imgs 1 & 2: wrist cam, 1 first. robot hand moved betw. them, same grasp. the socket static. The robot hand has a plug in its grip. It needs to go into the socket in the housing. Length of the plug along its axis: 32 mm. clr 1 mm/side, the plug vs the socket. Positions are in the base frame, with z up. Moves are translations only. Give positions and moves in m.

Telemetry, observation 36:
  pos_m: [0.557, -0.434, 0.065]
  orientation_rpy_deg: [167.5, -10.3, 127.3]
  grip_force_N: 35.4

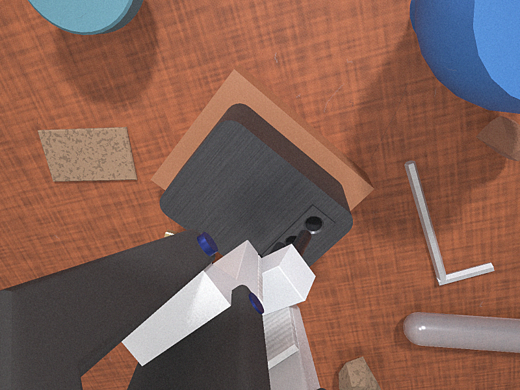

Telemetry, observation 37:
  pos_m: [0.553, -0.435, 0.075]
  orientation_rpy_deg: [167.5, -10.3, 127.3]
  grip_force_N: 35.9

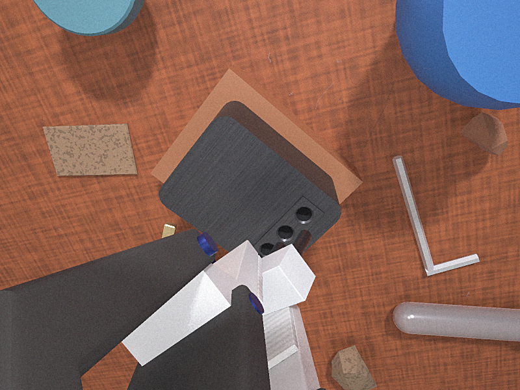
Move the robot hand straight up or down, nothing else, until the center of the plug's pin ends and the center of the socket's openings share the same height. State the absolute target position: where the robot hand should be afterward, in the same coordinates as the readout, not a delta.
[0.553, -0.435, 0.055]
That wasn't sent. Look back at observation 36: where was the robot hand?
[0.557, -0.434, 0.065]
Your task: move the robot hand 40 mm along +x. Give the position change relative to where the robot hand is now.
[0.040, 0.000, 0.000]
